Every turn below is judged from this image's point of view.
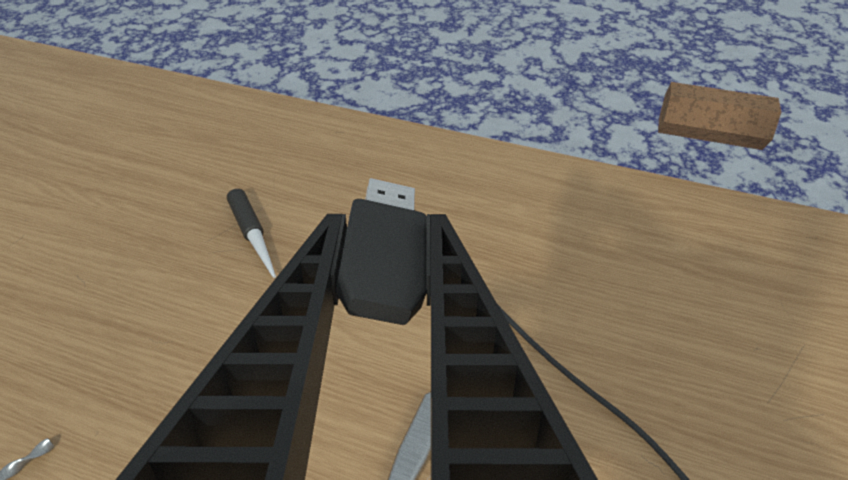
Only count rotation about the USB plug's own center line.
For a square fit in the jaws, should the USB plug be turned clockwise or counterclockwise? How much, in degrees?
Counterclockwise, 15°

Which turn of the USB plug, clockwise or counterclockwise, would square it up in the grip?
Counterclockwise
